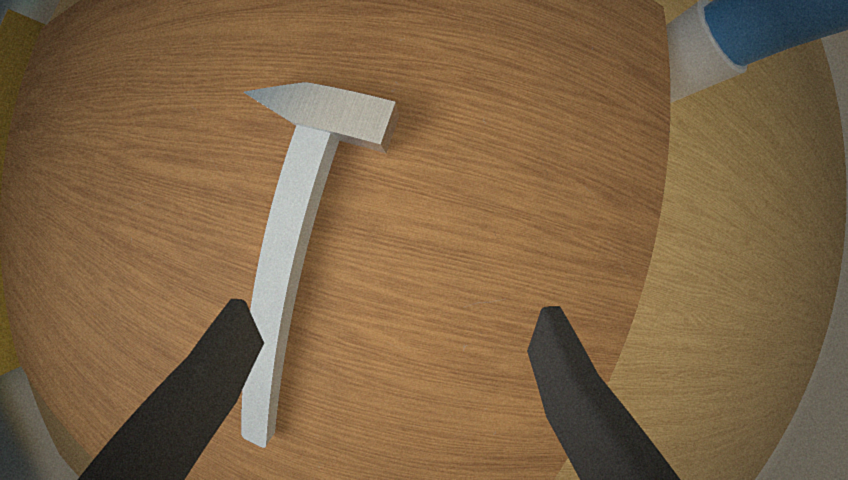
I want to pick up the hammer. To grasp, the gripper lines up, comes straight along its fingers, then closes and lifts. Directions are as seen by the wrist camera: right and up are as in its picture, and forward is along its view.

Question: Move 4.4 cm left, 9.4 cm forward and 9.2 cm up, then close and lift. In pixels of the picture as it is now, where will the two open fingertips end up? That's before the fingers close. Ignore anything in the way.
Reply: (277, 136) and (402, 128)

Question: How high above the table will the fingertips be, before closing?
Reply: 1.2 cm

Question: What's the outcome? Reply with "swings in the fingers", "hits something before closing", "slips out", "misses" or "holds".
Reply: holds

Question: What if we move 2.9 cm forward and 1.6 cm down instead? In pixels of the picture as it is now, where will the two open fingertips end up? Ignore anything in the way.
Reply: (296, 344) and (504, 350)

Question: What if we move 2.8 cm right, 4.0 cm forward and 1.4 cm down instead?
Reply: (370, 335) and (560, 332)

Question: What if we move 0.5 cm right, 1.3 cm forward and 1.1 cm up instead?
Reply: (285, 284) and (536, 287)

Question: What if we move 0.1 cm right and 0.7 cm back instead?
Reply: (246, 329) and (544, 338)

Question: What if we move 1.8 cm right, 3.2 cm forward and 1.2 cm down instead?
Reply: (341, 335) and (546, 334)

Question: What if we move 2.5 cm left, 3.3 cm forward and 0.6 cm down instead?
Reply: (246, 312) and (438, 323)

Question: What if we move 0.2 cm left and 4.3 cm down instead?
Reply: (271, 439) and (513, 452)

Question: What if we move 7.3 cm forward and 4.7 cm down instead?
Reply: (332, 372) and (480, 375)
